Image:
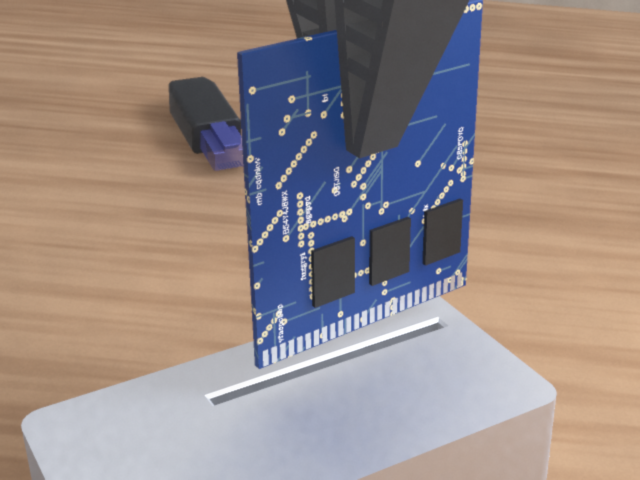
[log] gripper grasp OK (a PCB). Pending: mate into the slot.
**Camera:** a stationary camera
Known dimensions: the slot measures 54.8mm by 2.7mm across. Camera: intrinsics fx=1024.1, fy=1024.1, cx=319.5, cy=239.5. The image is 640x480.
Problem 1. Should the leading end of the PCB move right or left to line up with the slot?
left
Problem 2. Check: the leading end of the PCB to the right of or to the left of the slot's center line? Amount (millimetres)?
7.1 mm right
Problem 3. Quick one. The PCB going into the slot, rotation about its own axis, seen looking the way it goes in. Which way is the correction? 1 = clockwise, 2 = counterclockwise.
1
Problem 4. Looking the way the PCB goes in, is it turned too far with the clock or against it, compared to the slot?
Against it
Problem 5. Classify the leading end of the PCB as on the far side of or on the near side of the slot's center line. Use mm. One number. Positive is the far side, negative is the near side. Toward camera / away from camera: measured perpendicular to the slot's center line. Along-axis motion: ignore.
4.1
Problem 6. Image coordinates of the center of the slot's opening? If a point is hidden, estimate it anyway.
[332, 359]
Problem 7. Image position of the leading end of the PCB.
[366, 323]
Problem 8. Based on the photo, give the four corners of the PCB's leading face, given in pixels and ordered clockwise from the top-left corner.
[257, 365], [458, 283], [463, 286], [262, 368]
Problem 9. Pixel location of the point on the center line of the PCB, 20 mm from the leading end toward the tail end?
[367, 239]
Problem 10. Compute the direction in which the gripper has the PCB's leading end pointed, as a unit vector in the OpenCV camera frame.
[0.02, 0.88, 0.48]
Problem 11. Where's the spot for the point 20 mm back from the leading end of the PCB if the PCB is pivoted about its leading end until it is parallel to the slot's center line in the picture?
[367, 239]
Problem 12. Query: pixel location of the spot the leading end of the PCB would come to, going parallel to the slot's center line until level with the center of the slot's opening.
[366, 347]
